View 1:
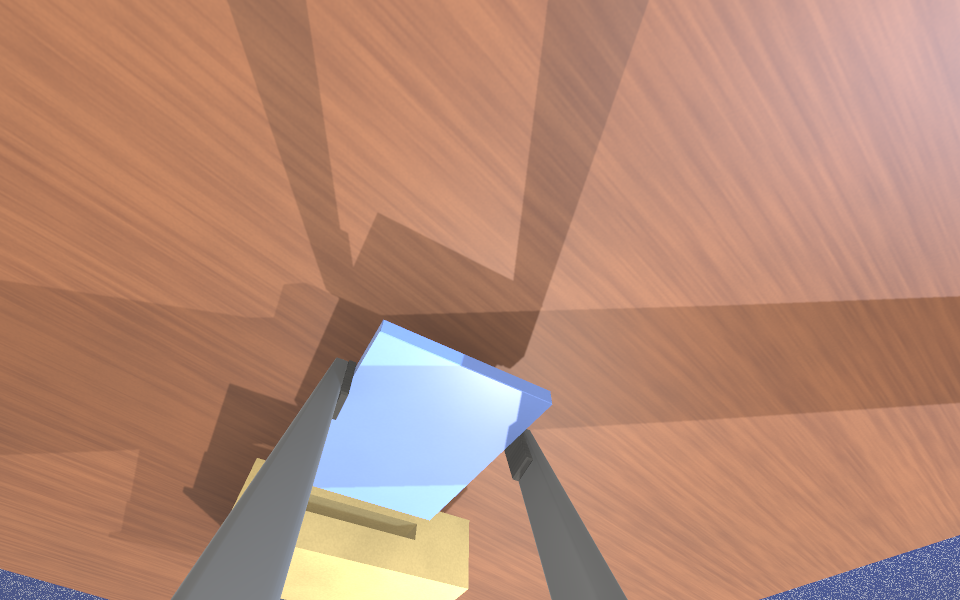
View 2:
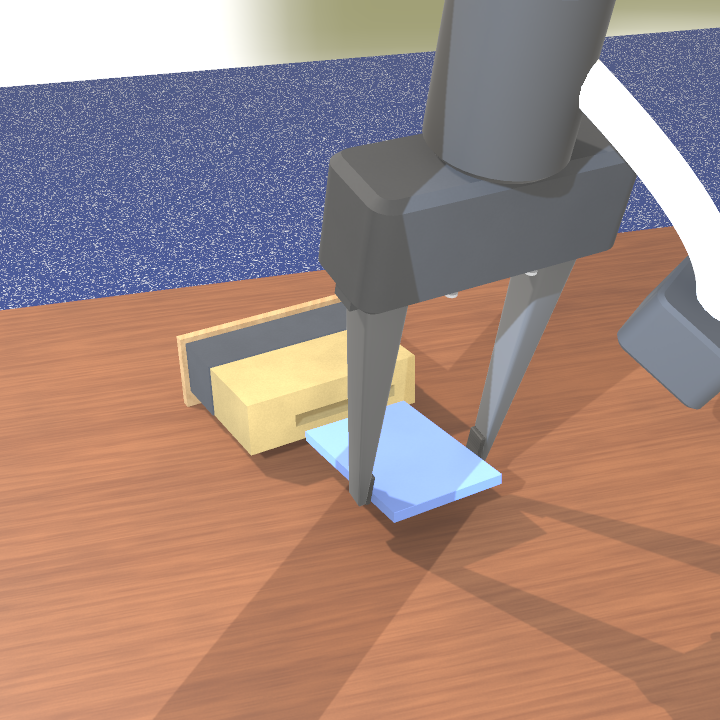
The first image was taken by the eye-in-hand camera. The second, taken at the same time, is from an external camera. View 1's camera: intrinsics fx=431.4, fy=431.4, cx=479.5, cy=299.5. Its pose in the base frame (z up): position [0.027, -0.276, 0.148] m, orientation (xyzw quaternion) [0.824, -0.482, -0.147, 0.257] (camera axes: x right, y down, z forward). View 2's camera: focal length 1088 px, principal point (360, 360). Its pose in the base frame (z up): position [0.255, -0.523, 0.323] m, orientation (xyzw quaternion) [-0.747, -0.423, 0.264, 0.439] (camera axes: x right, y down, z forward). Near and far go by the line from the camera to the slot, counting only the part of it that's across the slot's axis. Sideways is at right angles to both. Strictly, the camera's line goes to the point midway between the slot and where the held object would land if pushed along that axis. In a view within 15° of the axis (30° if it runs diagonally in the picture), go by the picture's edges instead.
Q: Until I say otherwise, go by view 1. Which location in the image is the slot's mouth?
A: (350, 513)
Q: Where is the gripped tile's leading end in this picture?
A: (365, 494)
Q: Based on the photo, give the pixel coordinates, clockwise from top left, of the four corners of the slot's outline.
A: (281, 485), (417, 523), (415, 540), (274, 502)
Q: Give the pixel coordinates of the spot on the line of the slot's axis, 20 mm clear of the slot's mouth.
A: (369, 486)
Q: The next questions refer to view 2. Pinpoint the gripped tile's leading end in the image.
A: (355, 420)
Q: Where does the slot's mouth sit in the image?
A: (346, 405)
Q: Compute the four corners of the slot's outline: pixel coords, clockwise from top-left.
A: (295, 415), (394, 384), (394, 395), (296, 426)
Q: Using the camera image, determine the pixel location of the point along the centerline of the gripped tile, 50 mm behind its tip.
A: (412, 467)
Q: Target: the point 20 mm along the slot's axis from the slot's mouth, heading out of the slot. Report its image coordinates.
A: (367, 424)
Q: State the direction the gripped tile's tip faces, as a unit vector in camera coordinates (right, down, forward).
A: [-0.49, -0.36, 0.79]
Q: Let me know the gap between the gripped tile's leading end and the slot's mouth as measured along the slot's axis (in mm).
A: 11 mm
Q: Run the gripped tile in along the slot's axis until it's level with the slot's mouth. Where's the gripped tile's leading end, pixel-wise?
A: (343, 409)
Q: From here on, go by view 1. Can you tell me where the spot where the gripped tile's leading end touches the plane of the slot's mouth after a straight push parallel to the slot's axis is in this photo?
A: (355, 509)
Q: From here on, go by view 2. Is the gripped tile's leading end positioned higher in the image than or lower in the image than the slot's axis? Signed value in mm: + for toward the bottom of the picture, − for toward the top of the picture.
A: 2
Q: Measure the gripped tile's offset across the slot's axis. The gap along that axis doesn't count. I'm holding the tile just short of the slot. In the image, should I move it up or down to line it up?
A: up
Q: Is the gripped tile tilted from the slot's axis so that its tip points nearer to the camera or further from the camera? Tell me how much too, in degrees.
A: Further, 3°
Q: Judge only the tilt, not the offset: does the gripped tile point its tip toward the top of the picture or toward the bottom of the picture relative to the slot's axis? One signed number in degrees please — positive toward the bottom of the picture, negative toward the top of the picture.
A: 1
